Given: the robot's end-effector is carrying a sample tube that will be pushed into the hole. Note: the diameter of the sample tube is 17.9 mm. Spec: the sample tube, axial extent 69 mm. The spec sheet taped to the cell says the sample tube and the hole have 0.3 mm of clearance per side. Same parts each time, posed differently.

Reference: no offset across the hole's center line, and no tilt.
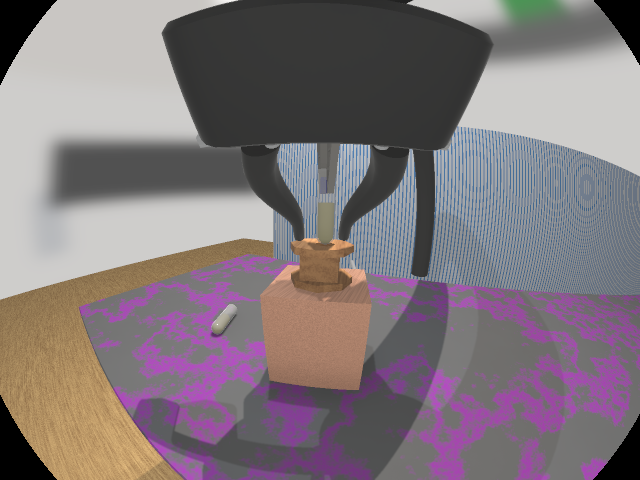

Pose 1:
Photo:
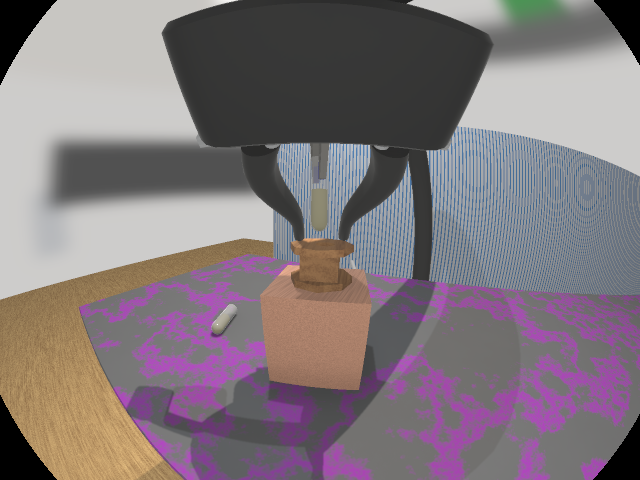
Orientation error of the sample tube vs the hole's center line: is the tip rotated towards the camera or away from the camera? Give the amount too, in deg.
Towards, 5.3 degrees
